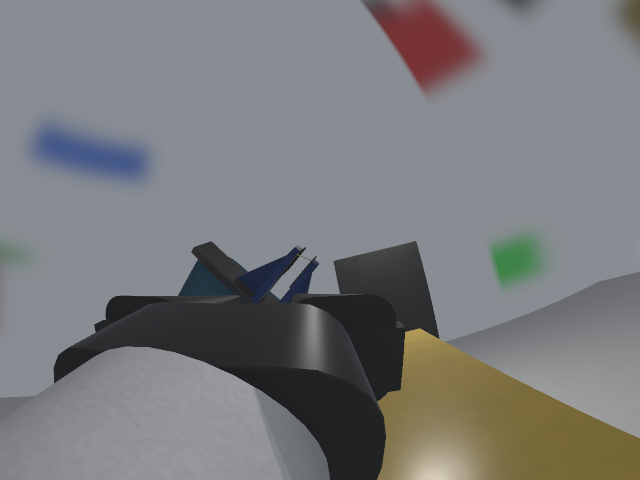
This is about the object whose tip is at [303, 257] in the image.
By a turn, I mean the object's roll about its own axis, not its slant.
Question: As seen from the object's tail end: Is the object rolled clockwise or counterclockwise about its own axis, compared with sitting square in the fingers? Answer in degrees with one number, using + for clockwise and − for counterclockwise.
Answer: 17

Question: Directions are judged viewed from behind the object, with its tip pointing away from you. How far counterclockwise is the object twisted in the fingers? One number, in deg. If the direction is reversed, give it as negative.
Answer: -17

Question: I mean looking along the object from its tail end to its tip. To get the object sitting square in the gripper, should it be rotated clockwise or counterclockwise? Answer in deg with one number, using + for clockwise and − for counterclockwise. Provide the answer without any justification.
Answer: -17

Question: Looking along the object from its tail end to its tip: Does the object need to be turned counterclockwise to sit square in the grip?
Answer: Yes

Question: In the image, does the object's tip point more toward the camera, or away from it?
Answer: Toward
